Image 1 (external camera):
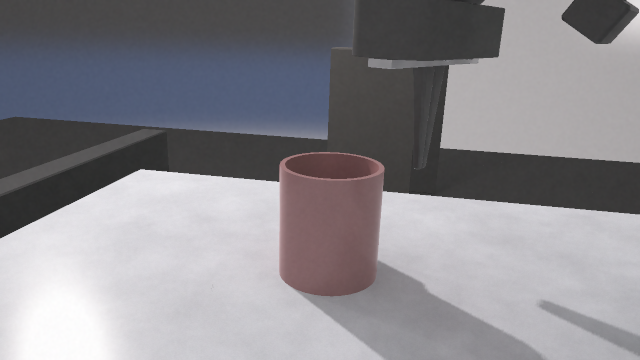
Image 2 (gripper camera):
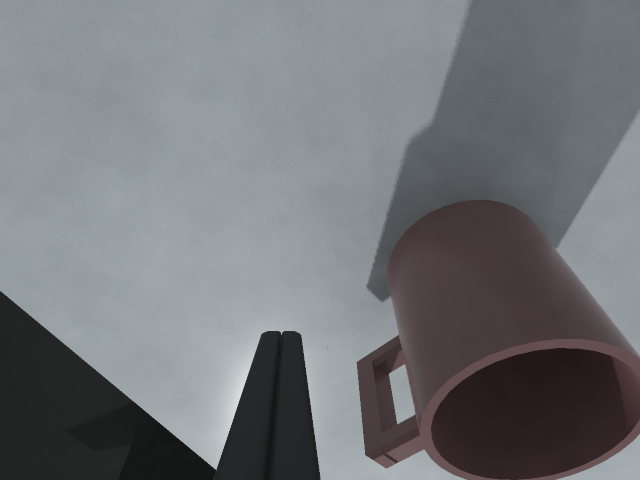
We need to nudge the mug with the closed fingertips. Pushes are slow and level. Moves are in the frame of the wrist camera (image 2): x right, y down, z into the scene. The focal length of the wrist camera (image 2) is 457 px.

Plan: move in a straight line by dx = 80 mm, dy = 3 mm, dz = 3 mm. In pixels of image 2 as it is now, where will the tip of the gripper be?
(539, 344)

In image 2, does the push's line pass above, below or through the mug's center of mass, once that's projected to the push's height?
Above it

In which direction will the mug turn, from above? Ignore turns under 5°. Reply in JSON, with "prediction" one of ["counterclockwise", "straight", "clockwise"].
{"prediction": "clockwise"}
